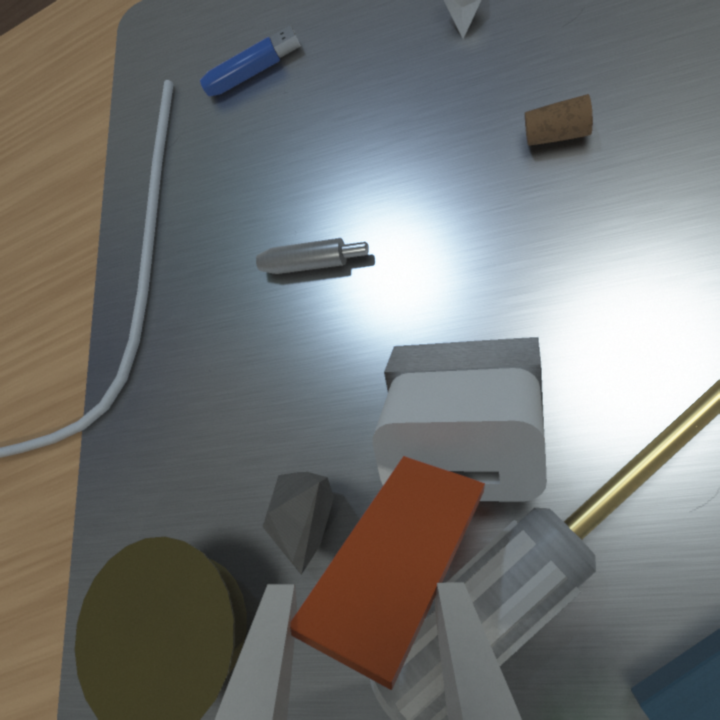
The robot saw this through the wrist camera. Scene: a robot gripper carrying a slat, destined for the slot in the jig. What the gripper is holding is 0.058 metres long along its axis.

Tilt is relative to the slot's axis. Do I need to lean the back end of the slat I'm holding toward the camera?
Yes.
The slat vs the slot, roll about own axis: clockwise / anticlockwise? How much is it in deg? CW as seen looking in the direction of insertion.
10.2° clockwise
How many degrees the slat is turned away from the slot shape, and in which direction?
10.2° clockwise
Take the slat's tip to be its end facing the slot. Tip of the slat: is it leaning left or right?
Right.
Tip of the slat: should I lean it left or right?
Left.
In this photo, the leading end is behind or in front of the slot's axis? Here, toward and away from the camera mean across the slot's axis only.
In front
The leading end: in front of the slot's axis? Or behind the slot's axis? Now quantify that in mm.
7 mm in front
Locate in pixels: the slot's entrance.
[455, 477]
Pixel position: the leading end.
[442, 472]
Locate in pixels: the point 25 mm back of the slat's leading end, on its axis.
[405, 538]
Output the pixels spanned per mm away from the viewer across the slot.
2.6
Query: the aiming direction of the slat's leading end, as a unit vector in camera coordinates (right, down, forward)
[0.48, -0.49, 0.73]
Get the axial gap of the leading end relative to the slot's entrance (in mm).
7
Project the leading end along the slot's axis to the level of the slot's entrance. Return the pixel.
[445, 457]
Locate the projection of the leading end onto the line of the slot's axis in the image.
[453, 493]
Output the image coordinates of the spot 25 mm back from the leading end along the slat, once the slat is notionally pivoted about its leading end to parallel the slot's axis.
[432, 542]
